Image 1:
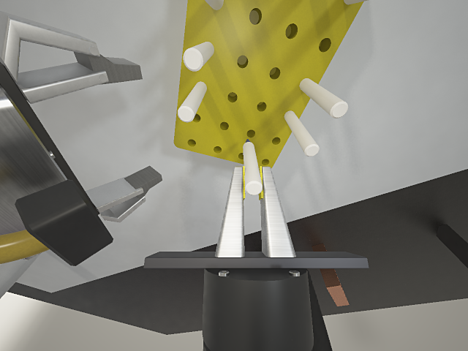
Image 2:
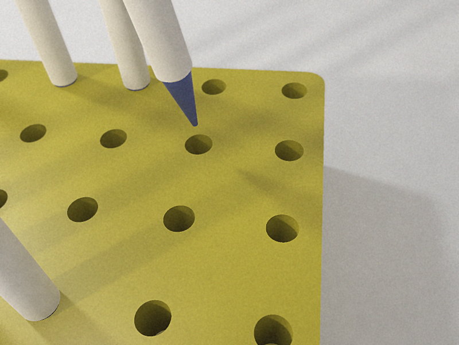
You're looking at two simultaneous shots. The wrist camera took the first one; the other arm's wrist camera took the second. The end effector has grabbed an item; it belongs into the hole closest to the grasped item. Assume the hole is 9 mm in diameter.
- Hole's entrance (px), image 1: (251, 133)
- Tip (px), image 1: (247, 139)
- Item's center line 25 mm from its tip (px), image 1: (248, 149)
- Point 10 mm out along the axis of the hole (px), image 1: (251, 138)
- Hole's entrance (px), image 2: (198, 144)
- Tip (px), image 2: (195, 124)
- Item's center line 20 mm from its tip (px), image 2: (174, 70)
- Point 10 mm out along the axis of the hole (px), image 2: (195, 121)
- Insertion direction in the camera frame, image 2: [0.07, 0.63, 0.77]
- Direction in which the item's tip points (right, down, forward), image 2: [0.21, 0.59, 0.78]
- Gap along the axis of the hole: 12.8 mm
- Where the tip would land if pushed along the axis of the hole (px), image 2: (199, 154)
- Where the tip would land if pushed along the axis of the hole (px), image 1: (246, 133)
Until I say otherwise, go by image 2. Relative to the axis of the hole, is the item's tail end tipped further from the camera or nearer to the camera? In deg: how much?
Nearer, 1 degree
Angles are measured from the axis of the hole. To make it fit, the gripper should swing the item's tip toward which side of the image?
Left
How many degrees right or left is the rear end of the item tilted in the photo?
9° left.
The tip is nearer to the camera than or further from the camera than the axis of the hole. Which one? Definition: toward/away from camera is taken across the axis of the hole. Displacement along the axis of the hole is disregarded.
Nearer
